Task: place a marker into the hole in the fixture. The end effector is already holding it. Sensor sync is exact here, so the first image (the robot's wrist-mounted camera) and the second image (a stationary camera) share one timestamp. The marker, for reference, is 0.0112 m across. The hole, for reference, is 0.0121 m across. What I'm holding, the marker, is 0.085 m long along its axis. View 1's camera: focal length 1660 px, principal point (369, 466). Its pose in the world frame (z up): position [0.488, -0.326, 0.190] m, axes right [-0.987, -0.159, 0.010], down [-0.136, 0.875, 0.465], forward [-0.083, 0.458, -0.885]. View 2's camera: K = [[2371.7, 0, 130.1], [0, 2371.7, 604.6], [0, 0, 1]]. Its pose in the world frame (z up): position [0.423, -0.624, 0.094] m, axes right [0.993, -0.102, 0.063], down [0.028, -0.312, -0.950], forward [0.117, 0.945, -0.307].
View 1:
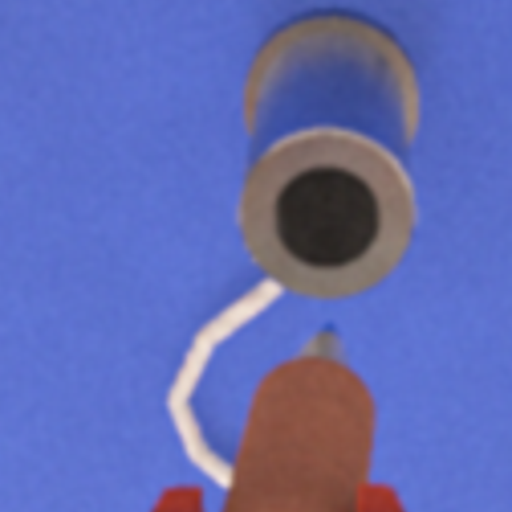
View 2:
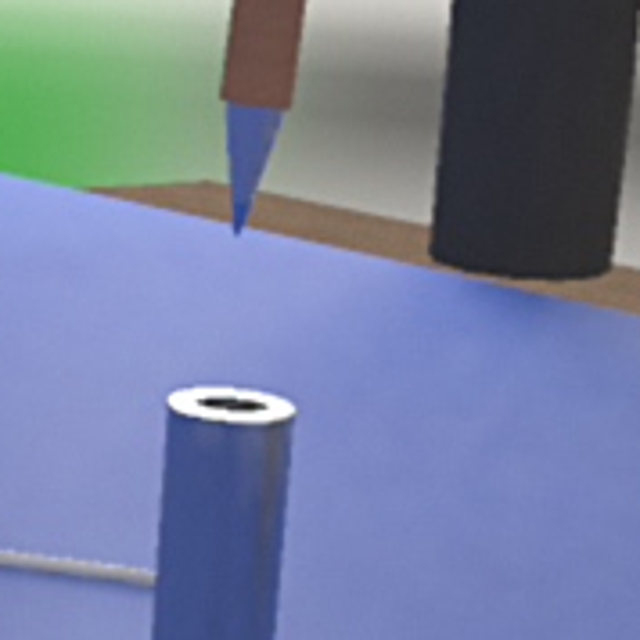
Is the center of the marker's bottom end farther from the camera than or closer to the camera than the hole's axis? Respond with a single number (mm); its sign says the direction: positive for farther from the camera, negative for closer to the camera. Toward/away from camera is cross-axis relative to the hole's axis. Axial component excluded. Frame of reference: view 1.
2.0

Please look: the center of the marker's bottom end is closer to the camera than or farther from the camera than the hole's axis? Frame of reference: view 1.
Farther

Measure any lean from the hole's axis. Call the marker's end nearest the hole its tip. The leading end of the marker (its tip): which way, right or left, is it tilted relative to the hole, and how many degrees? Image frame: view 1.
Right, 3.6°

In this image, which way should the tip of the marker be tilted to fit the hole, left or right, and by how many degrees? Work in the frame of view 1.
Left, 3.6 degrees
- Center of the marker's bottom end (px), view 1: (330, 326)
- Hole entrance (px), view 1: (327, 218)
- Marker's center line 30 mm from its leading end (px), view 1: (303, 467)
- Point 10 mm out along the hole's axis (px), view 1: (325, 249)
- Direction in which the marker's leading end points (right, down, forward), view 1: [0.05, -0.46, 0.89]
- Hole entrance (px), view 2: (231, 404)
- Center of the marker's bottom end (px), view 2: (236, 234)
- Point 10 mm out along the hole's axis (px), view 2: (236, 341)
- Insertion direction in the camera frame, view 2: [-0.06, 0.95, 0.31]
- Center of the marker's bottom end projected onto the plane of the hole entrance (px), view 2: (223, 401)
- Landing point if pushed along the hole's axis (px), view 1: (332, 235)
